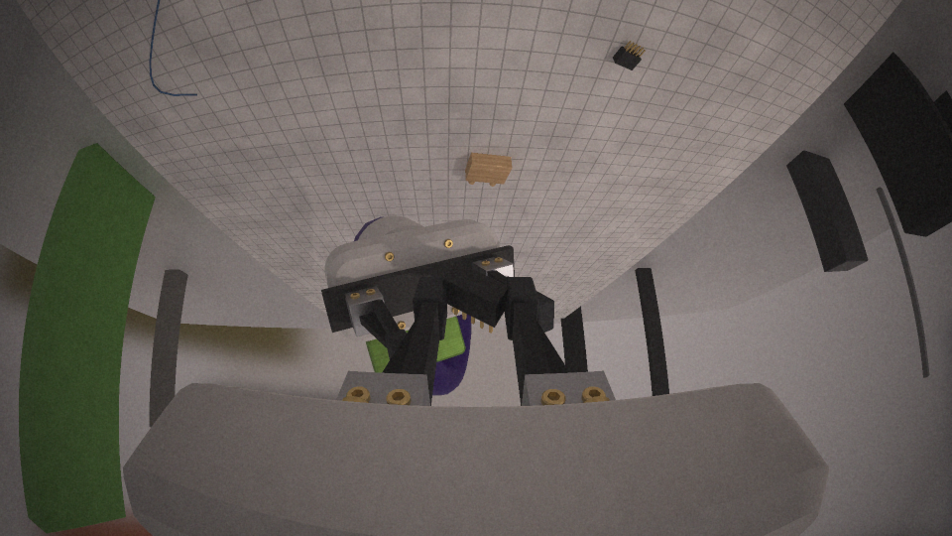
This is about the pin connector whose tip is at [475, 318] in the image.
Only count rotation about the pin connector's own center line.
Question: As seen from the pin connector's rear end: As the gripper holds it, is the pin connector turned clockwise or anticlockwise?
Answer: Clockwise
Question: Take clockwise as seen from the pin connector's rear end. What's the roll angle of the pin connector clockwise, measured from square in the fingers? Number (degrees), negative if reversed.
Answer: 30
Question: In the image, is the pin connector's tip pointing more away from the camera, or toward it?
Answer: Away
